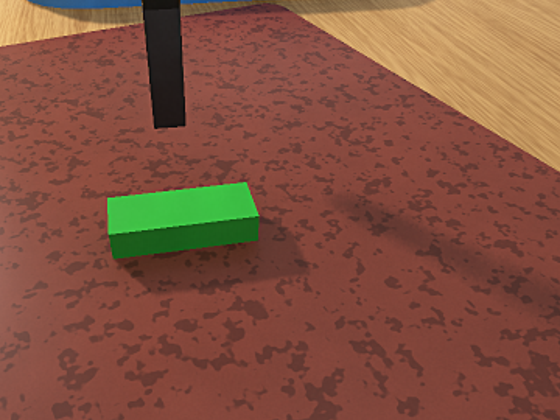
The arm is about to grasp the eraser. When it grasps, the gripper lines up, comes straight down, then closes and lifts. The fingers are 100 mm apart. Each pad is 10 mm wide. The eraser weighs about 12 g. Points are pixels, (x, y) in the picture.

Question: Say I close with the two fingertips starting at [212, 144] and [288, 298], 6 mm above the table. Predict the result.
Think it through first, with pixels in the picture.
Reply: Way in: clear.
The fingers overlap it by 6 mm from their tips.
Width at the pads: 22 mm
Once gripped, the pads press on it head-on.
Weight: about 12 g
Center of mass: [182, 219], 25 mm horizontally from the middle of where it's gripped
The pads can hold that.
Answer: It's held firmly, and lifts cleanly.
